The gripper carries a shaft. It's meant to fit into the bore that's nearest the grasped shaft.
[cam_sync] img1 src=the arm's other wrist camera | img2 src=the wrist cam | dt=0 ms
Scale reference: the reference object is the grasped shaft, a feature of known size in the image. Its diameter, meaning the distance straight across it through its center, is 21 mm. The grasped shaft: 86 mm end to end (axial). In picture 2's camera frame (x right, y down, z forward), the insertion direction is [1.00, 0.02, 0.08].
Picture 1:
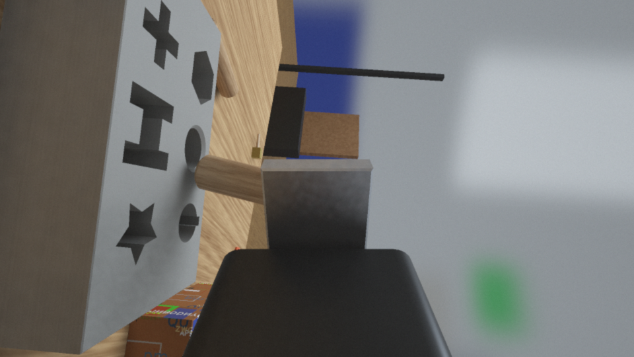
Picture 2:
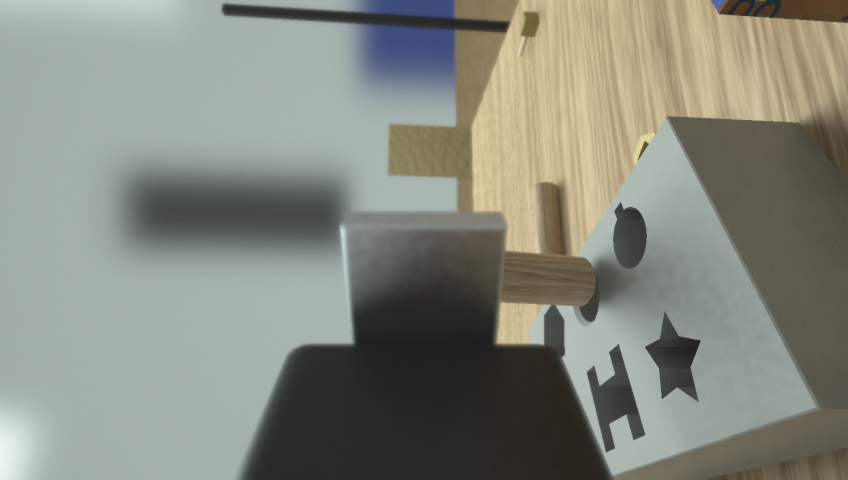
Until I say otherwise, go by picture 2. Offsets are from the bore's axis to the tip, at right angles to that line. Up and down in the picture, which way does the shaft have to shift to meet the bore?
Down

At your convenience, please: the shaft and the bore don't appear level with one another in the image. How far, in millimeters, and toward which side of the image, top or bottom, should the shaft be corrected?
Toward the bottom, 5.6 mm

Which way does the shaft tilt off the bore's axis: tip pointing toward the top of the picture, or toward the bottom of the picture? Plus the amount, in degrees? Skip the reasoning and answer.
2° down

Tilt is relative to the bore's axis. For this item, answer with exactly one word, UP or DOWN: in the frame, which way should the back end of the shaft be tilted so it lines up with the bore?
DOWN

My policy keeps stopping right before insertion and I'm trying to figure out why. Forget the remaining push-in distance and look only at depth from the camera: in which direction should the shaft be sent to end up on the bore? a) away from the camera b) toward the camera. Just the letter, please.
a

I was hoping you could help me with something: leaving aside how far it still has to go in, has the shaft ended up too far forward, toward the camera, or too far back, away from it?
forward

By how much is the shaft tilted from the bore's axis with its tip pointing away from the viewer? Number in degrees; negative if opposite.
+10

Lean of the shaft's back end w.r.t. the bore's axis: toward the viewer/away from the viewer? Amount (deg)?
10° toward
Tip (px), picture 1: (202, 171)
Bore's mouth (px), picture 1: (196, 148)
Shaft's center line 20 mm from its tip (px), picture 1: (234, 178)
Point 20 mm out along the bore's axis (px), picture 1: (228, 151)
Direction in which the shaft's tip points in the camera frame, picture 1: [-0.97, -0.24, 0.09]
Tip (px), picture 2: (583, 281)
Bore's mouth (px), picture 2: (584, 294)
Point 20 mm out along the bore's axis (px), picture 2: (541, 293)
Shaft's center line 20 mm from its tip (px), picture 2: (541, 278)
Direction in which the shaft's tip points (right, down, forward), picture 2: [0.97, 0.08, 0.24]
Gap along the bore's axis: 5.5 mm
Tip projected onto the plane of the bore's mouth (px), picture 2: (596, 281)
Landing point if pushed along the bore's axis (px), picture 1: (193, 170)
